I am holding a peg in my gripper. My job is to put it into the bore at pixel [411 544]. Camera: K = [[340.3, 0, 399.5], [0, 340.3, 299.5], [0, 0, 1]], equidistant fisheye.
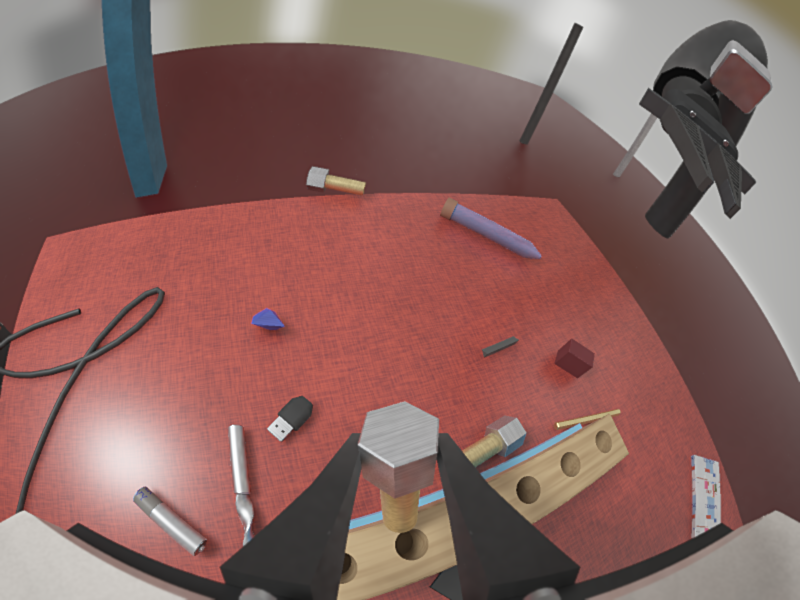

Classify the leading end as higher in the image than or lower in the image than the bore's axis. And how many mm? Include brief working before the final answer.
Leading end at [399, 517], bore at [411, 544]
Gap along the axis ≈ 3.5 mm
Pushed straight in, it lands at [398, 517]
Its miss has a component of 26.7 px up in the image
Scale that way ≈ 2.16 px/mm
Offset = 26.7 / 2.16 = 12.4 mm
=> 12.4 mm higher
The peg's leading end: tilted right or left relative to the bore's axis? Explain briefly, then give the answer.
Leading end at [399, 517]
50 mm back along its center line: [399, 452]
If it were straight, that would be at [439, 514]
The difference has a component of 33.6 px left
At about 3.19 px/mm, that's 33.6 / 3.19 = 10.5 mm
Its tail end leans asin(10.5 / 50) = 12° that way, so its leading end points right
=> right
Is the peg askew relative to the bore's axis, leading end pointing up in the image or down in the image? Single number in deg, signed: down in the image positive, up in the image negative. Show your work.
Leading end at [399, 517]
50 mm back along its center line: [399, 452]
If it were straight, that would be at [439, 514]
The difference has a component of 63.8 px up in the image
At about 3.15 px/mm, that's 63.8 / 3.15 = 20.3 mm
Its tail end leans asin(20.3 / 50) = 24° that way, so its leading end points down in the image
=> +24
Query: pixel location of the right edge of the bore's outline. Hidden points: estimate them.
[428, 543]
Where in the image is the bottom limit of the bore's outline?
[412, 560]
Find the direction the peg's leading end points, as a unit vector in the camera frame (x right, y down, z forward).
[0.00, 0.88, 0.48]
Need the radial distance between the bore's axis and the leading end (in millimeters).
13.8
